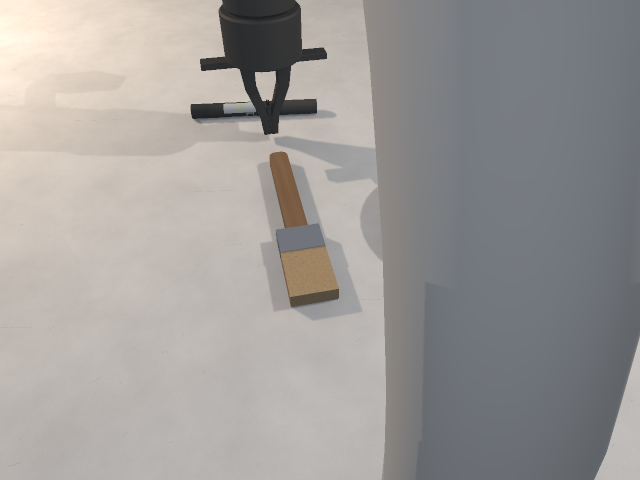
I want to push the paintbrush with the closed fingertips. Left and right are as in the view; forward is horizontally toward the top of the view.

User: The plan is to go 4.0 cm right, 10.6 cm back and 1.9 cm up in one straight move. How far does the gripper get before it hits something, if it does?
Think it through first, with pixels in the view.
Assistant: Path of the gripper's tip: (270, 130) to (305, 176)
Height above the table: 0.9 cm to 2.8 cm
Nothing is in the way.
Answer: All the way
